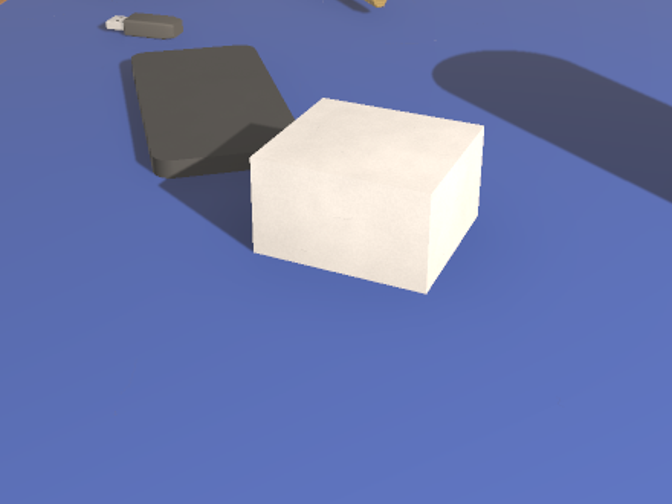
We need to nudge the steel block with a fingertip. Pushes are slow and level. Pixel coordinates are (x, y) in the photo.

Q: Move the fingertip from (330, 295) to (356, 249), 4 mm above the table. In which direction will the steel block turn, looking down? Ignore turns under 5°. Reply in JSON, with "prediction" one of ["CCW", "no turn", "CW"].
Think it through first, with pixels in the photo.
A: In the photo, it goes mostly up.
The center of mass is at (370, 188). Projected to the push's height, it's at (369, 223).
The push's line passes through the center of mass.
Pushing up, through the center of mass, slides it with almost no turn.
Answer: {"prediction": "no turn"}
